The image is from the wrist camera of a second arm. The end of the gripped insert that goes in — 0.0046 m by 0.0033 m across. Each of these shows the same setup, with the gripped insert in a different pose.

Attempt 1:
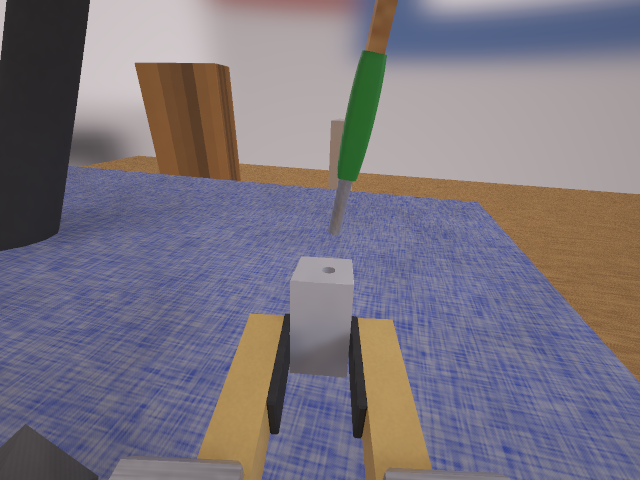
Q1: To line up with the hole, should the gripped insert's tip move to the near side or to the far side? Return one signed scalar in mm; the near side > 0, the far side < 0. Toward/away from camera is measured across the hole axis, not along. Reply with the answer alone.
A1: -1.5

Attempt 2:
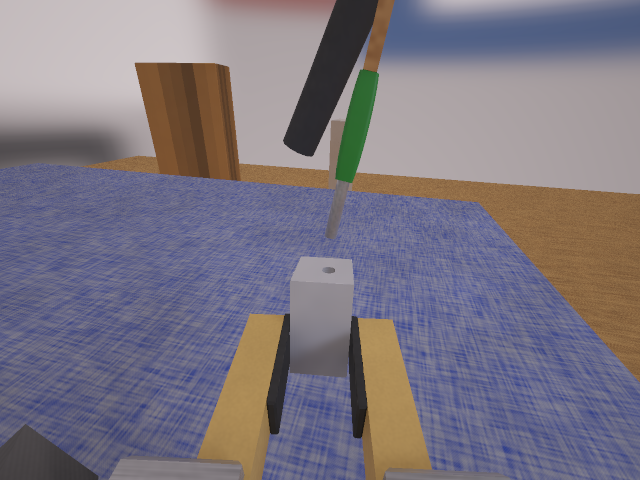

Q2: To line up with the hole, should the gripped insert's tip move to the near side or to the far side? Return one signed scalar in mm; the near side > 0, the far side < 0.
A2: -0.2

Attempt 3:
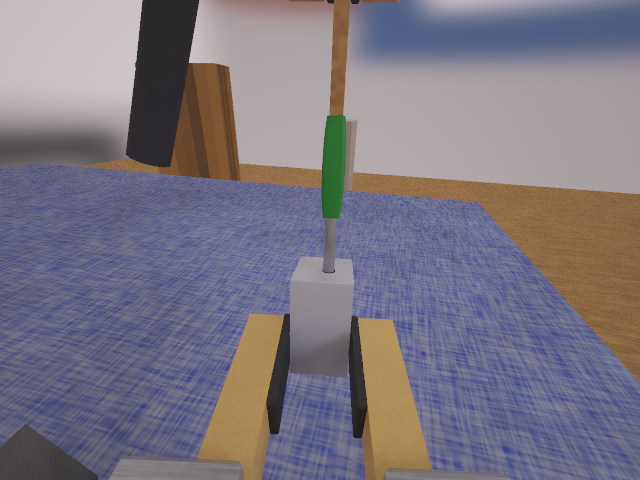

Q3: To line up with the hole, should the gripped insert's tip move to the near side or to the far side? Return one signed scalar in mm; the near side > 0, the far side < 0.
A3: 0.0

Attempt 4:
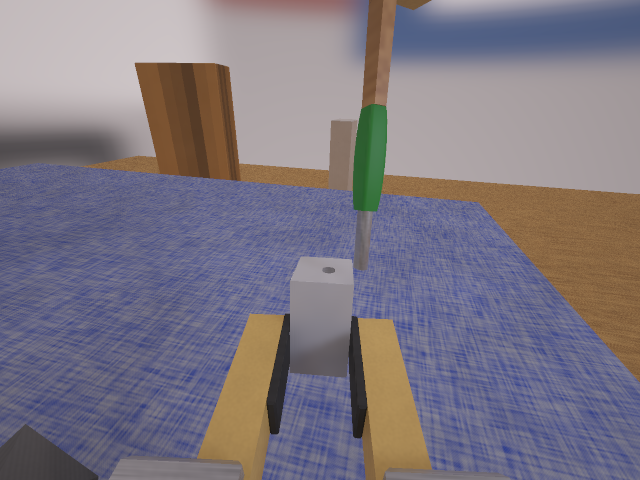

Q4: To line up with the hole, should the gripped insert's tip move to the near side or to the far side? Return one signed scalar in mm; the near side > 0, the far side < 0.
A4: -3.8
